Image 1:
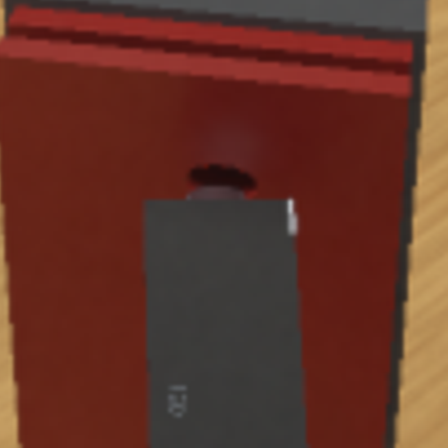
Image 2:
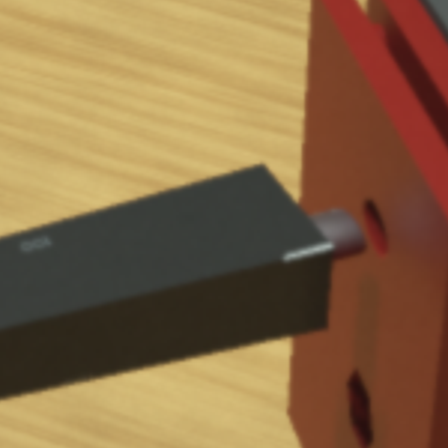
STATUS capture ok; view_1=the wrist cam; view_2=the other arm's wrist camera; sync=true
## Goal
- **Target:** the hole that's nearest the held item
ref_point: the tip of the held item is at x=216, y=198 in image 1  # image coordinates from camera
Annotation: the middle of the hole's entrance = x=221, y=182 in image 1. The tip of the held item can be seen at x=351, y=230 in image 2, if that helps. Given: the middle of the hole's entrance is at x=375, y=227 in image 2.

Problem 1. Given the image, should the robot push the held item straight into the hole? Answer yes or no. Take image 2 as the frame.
No. Tilt the held item's back end 6.2° up in the image and 8.7° farther from the camera, pivoting on its tip. Then guide it straight in.
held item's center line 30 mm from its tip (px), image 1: x=225, y=421
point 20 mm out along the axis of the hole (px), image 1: x=189, y=315
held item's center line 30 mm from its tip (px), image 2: x=68, y=301
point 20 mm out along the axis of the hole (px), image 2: x=179, y=252
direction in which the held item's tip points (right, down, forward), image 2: [0.91, -0.22, 0.36]
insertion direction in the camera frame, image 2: [0.97, -0.12, 0.22]
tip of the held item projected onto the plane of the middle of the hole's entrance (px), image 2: x=374, y=227
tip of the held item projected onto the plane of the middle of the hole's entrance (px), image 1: x=219, y=183
